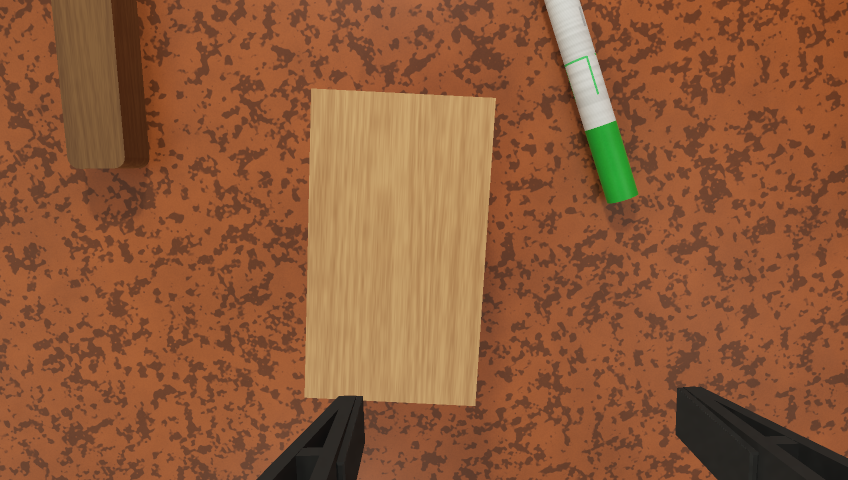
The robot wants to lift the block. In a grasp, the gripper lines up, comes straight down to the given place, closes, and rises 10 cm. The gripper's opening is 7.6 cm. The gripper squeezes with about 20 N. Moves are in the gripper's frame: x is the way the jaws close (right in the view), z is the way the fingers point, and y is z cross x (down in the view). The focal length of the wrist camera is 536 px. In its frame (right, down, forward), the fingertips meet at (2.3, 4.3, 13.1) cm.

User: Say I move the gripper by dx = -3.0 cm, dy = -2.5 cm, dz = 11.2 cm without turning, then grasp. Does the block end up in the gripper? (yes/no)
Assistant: yes

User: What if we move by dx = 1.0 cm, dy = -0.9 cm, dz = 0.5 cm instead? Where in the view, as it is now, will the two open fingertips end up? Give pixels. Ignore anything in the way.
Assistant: (405, 376) and (708, 368)

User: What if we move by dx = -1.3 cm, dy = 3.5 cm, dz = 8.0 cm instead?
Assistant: (359, 409) and (548, 404)
